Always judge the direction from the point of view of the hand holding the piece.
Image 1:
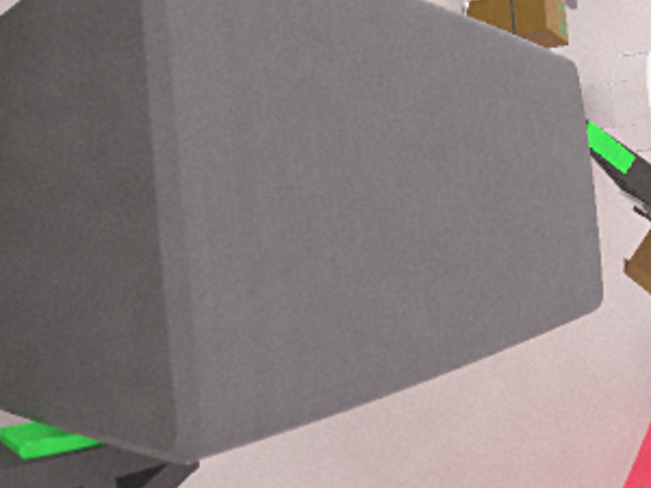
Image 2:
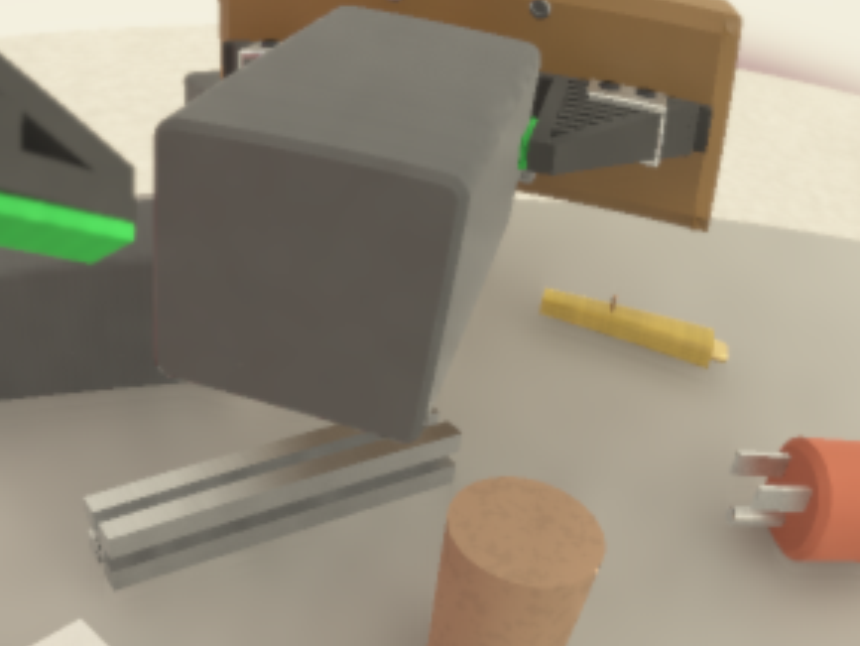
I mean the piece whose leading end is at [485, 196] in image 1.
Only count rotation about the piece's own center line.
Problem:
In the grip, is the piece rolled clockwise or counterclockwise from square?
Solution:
Counterclockwise
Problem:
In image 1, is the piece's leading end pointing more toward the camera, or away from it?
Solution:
Away
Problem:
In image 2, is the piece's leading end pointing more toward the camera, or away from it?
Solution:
Toward
